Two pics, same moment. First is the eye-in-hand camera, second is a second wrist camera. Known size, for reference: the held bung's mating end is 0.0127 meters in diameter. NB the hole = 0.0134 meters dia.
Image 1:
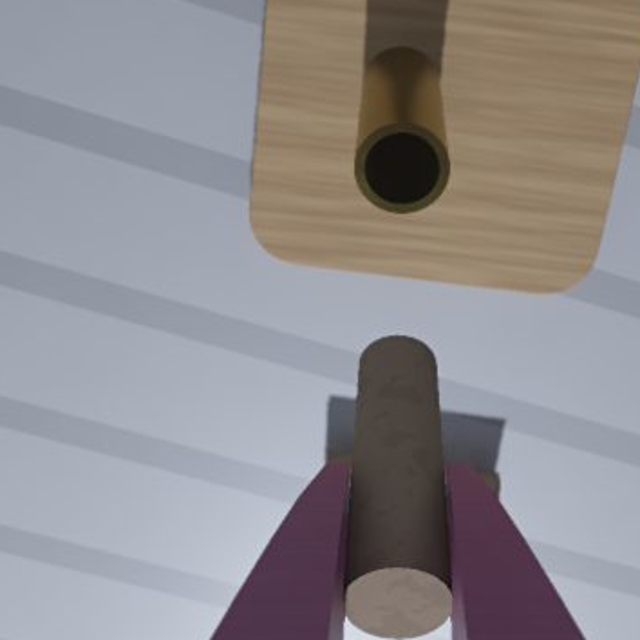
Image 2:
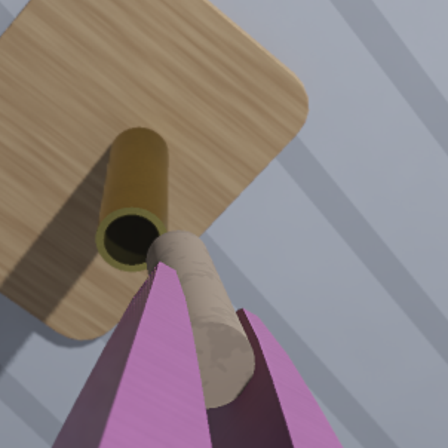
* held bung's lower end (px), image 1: (397, 365)
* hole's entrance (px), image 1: (402, 168)
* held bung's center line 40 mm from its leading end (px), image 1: (397, 575)
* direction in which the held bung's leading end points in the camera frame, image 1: [0.00, -0.58, 0.81]
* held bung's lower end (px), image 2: (177, 260)
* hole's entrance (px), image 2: (131, 240)
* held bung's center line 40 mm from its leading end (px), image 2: (204, 352)
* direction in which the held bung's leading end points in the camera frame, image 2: [-0.12, -0.21, 0.97]
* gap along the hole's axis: 37.3 mm
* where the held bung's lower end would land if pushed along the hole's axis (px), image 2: (176, 181)
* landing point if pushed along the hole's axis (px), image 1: (397, 263)
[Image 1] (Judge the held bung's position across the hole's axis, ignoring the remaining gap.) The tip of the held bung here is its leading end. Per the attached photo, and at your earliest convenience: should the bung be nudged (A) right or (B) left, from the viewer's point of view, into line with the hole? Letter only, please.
A
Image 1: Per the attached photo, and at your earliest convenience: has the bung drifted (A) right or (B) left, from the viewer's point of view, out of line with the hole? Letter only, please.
B
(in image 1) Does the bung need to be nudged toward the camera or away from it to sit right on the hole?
Toward it
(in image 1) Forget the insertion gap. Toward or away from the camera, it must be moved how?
Toward the camera
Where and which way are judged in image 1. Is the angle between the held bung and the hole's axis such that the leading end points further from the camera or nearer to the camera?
nearer
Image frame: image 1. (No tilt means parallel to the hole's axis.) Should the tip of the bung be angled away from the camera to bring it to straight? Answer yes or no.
yes
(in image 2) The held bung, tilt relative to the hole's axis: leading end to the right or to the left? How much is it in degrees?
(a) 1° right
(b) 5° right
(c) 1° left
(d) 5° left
d
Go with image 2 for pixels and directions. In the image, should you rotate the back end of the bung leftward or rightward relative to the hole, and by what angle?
Leftward, 5°
